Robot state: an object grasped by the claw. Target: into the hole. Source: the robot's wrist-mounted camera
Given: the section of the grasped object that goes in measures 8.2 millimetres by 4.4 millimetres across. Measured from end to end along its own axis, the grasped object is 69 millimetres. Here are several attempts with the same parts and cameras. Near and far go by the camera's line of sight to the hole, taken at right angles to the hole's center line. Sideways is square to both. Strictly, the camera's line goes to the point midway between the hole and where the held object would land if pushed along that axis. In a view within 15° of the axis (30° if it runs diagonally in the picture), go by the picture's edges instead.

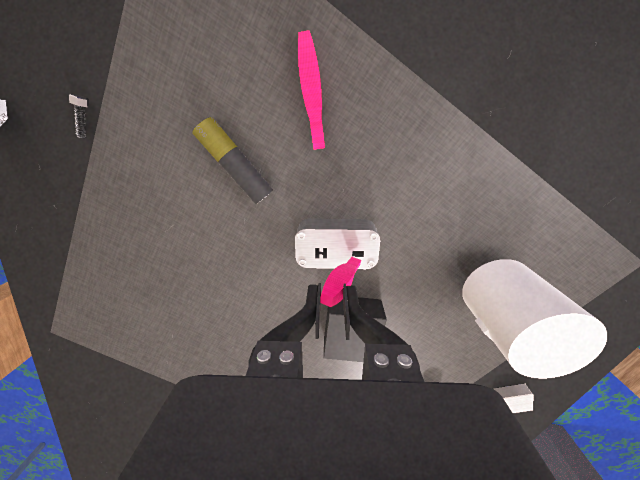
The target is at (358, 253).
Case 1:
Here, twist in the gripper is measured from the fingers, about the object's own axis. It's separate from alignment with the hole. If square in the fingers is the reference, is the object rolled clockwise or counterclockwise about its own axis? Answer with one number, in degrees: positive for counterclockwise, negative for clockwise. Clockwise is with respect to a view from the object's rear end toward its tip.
-13

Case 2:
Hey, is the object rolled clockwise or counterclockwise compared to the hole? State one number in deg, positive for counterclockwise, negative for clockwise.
-11

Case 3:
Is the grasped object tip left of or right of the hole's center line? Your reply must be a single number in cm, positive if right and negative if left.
-0.25

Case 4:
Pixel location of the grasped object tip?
(356, 260)

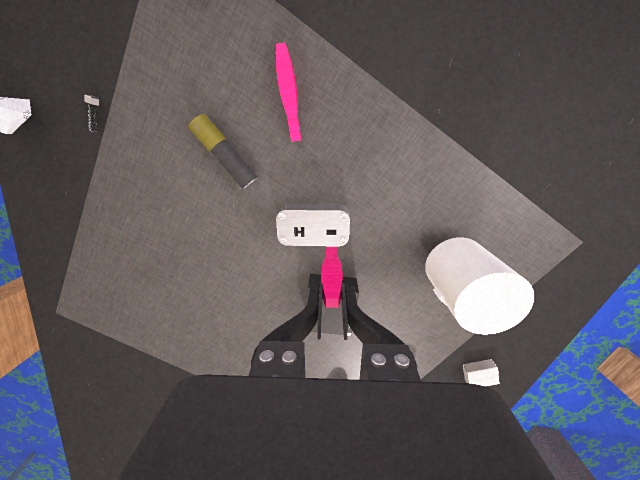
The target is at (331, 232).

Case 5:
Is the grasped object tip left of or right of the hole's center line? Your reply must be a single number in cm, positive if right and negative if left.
0.00

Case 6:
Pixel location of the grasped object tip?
(331, 248)

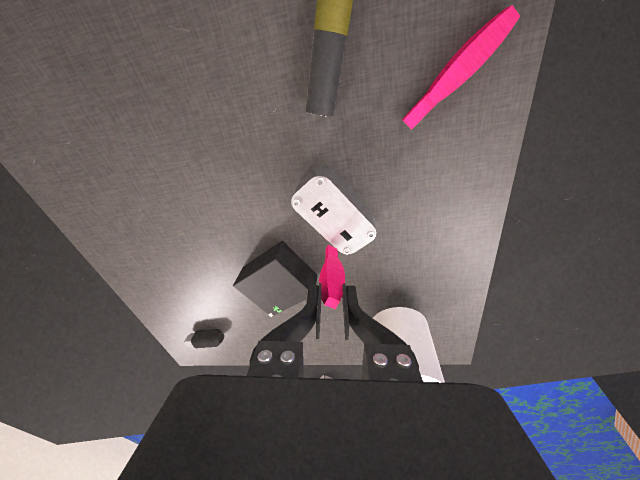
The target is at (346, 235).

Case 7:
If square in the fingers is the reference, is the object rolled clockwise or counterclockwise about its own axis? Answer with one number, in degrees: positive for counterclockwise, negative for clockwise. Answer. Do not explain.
-25

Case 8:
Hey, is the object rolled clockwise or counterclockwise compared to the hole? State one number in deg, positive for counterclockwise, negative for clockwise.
22

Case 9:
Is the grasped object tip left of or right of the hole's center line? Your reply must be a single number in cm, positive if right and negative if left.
-1.05

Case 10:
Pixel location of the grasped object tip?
(331, 248)

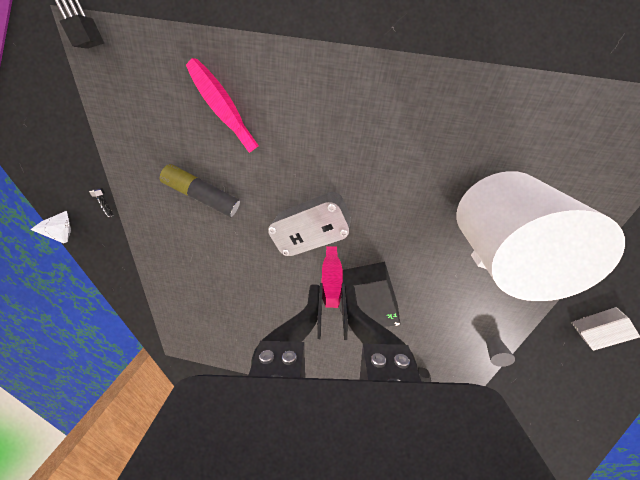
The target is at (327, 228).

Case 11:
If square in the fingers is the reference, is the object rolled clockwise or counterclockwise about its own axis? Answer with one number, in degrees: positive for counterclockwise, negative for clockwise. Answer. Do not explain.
-2

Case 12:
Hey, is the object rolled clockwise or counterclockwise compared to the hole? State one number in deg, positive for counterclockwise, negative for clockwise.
-27

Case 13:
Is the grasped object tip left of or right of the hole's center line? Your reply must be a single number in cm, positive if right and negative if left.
0.73

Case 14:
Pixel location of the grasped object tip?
(331, 248)

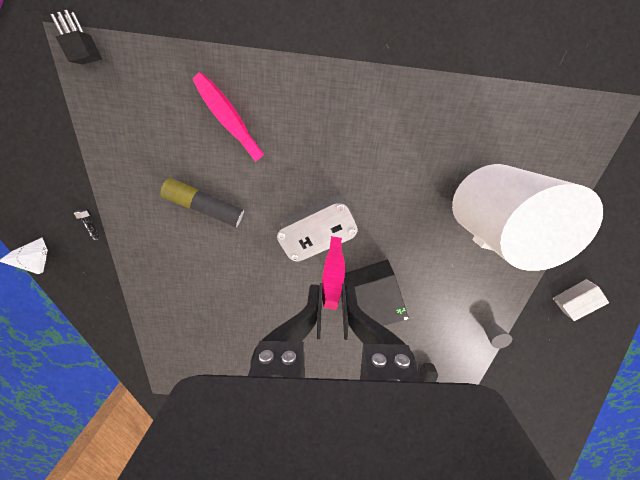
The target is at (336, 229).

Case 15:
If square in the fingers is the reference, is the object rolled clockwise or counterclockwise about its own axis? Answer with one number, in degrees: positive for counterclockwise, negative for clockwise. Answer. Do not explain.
-8

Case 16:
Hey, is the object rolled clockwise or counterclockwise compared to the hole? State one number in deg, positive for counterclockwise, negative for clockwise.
-35

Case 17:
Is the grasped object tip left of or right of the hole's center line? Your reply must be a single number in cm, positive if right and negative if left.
-0.12

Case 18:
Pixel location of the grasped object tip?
(336, 239)

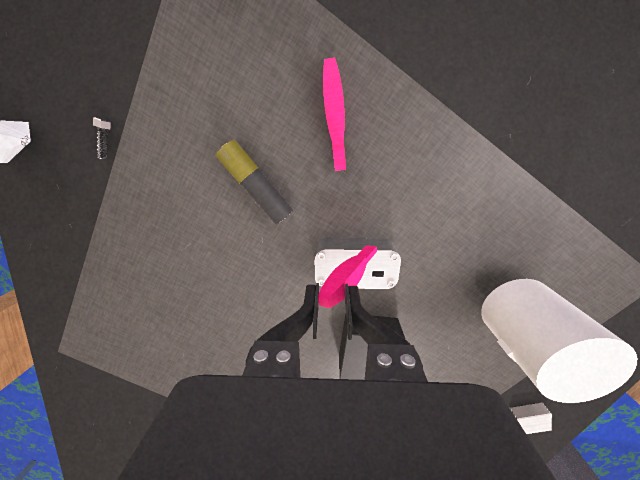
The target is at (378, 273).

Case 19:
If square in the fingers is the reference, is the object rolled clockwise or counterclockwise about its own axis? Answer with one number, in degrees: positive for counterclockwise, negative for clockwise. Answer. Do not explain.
11

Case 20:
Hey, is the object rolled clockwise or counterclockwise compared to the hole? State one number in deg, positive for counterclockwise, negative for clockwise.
9

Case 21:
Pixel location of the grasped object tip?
(371, 248)

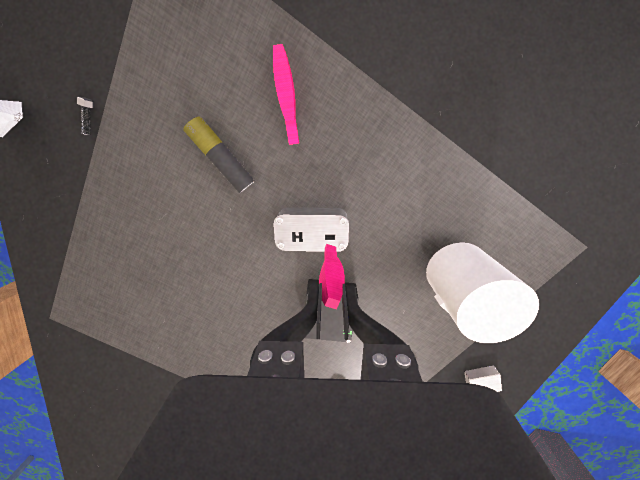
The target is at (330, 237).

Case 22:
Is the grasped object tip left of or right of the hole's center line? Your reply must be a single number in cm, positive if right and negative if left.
0.02

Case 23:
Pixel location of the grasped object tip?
(330, 247)

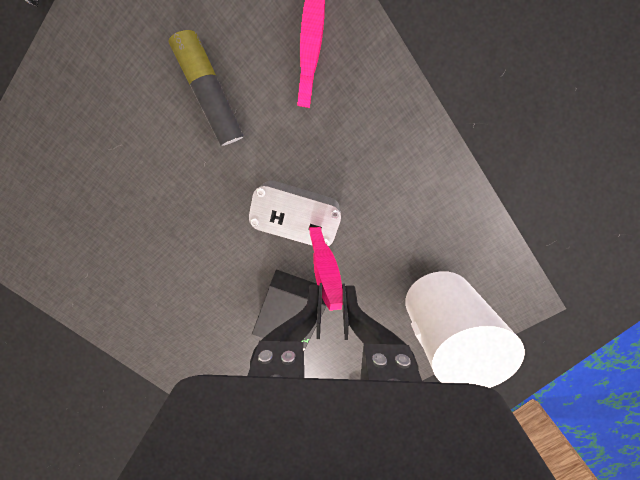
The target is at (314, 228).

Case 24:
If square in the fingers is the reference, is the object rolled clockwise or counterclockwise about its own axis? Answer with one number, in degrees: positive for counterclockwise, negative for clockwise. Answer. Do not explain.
-5

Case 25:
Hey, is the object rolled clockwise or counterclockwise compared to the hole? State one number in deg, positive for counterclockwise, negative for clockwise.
13

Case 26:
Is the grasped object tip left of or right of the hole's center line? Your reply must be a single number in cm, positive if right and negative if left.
0.00

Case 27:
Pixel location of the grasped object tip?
(314, 229)
